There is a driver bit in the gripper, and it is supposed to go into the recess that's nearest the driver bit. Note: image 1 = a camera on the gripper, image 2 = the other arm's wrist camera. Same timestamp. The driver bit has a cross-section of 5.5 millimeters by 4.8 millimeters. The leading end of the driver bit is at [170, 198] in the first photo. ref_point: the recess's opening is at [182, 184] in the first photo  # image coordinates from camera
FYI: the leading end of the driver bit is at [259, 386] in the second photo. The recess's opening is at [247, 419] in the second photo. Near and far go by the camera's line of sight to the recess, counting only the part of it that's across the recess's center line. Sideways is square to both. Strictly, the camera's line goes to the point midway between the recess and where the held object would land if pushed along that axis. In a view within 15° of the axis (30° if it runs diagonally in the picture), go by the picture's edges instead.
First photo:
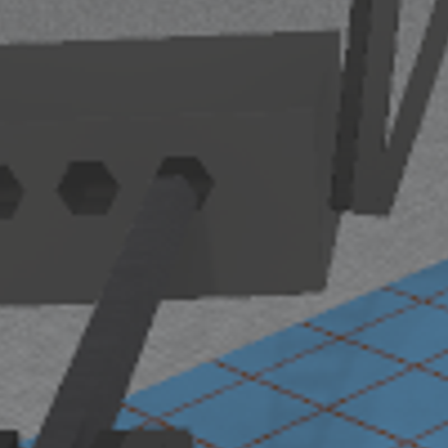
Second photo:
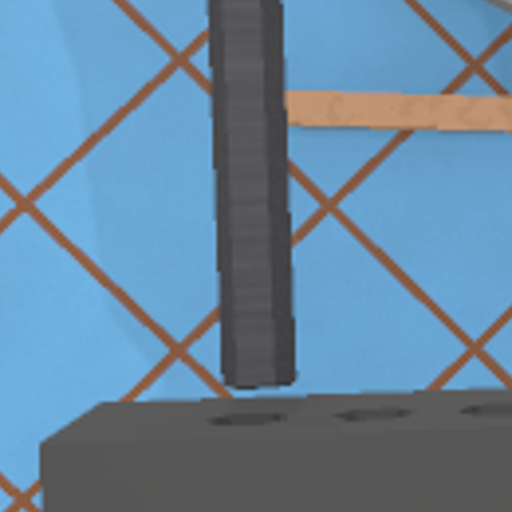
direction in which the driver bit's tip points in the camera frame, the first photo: [-0.02, -0.24, 0.97]

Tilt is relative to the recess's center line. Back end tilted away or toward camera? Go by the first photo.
away

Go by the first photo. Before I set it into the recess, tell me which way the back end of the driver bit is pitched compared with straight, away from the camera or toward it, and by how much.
Away from the camera by 2°
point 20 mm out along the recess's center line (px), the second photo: [238, 154]
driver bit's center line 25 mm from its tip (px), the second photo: [247, 57]
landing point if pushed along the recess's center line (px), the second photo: [260, 417]
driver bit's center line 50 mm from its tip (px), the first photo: [83, 412]

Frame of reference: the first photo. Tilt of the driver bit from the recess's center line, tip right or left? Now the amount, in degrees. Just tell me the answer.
left, 2°

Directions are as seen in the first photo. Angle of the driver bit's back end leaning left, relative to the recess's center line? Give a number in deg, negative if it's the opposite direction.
-2
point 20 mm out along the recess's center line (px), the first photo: [151, 243]
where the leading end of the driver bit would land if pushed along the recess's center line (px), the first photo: [174, 192]
